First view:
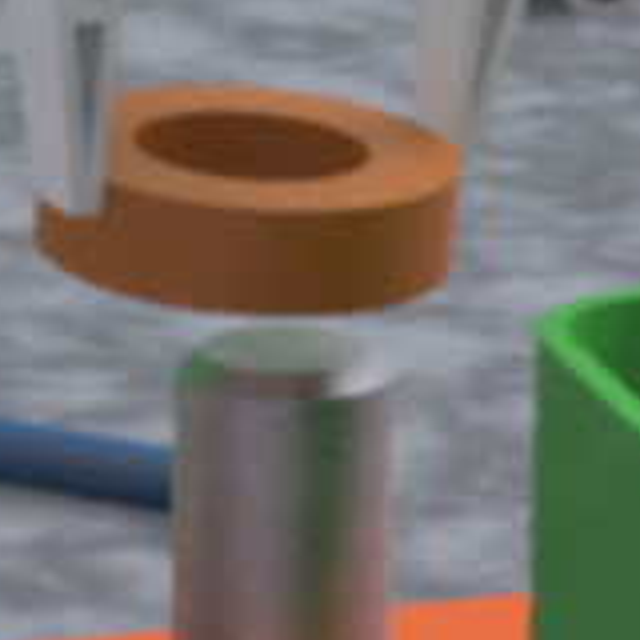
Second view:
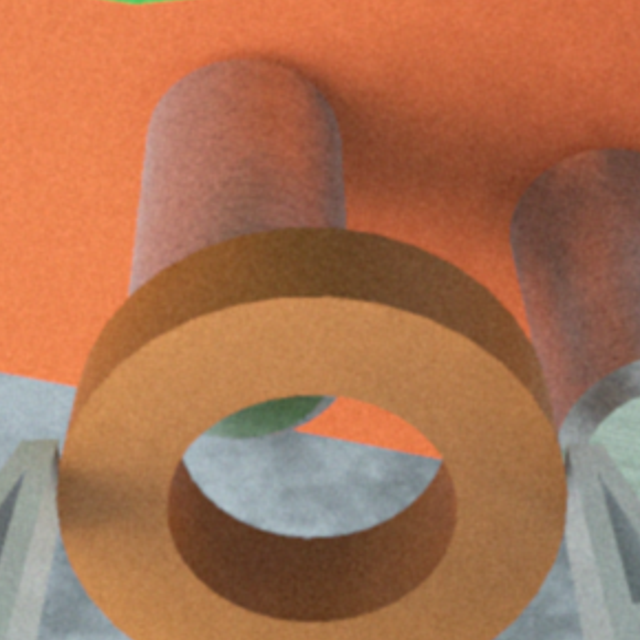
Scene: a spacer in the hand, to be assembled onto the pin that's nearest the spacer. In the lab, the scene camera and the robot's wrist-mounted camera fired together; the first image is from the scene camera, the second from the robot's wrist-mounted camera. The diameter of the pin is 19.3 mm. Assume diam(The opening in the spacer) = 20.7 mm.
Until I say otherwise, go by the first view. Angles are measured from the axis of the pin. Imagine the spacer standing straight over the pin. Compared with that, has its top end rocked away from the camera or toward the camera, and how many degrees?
Toward the camera, 3 degrees.
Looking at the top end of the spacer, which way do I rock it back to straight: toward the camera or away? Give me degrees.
Away from the camera, 3°
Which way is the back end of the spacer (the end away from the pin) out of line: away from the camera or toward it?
Toward it
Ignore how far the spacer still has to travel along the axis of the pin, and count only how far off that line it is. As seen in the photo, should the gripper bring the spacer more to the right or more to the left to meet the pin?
It should bring it more to the right.
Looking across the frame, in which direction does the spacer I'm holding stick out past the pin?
To the left.
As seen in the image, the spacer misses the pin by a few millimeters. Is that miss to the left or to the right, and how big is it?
To the left, 3.8 mm
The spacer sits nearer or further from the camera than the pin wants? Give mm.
Nearer, 4.6 mm.
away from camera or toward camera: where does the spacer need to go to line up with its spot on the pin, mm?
away from camera, 4.6 mm
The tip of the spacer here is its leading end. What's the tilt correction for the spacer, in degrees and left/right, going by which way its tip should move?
4° right
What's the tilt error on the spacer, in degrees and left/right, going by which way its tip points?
4° left
